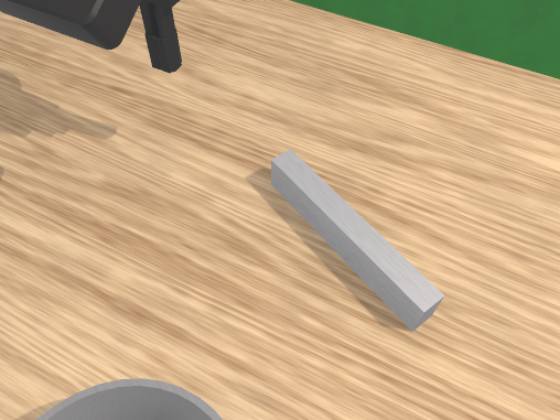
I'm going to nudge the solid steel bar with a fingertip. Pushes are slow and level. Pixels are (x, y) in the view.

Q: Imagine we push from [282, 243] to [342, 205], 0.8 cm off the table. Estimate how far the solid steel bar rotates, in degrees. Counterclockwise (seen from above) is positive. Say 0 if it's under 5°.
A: -26

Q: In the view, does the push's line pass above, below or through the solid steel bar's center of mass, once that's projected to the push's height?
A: Above it

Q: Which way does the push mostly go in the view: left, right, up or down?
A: right
